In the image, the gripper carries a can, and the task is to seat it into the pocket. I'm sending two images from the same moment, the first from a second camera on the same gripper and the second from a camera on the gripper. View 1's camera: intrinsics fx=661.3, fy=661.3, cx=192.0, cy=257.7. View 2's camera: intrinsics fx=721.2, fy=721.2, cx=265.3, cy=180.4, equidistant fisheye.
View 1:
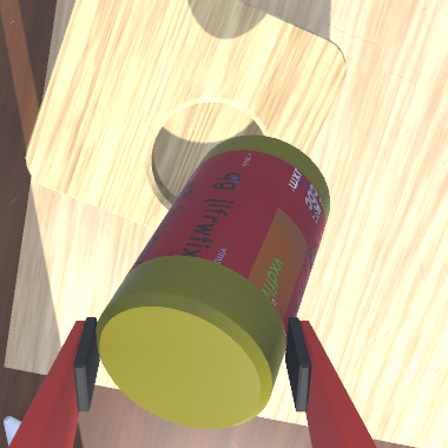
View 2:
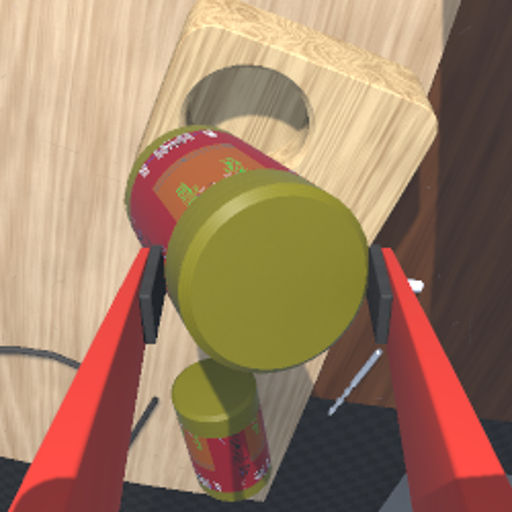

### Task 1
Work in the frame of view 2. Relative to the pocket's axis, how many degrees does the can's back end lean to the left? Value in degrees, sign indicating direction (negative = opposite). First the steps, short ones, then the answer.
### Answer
Leading end at [194, 193]
50 mm back along its center line: [246, 249]
If it were straight, that would be at [177, 312]
The difference has a component of 63.4 px to the right
At about 4.35 px/mm, that's 63.4 / 4.35 = 14.6 mm
Its back end leans asin(14.6 / 50) = 17° that way, so its leading end points to the left
Answer: -17
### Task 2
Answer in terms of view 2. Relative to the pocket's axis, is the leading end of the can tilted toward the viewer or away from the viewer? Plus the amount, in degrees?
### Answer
21 degrees away
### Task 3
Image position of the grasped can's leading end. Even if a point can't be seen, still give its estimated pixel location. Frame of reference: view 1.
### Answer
[262, 194]
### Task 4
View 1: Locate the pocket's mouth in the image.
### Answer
[210, 163]
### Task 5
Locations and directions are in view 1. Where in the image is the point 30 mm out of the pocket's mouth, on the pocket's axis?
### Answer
[213, 184]
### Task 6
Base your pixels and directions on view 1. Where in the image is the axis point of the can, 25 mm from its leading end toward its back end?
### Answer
[238, 243]
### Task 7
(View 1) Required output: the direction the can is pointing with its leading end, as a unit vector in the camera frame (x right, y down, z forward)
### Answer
[0.33, -0.60, 0.73]
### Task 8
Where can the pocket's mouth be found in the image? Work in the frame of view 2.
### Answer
[246, 127]
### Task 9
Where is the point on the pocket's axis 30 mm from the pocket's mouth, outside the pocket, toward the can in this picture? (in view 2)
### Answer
[244, 174]
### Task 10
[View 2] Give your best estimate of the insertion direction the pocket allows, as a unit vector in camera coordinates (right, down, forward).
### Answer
[0.00, -0.54, 0.84]
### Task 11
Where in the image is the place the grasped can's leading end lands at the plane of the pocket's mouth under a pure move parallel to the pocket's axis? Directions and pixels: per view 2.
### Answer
[204, 126]
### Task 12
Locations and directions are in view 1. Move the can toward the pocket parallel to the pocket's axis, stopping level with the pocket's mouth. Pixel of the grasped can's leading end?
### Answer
[250, 164]
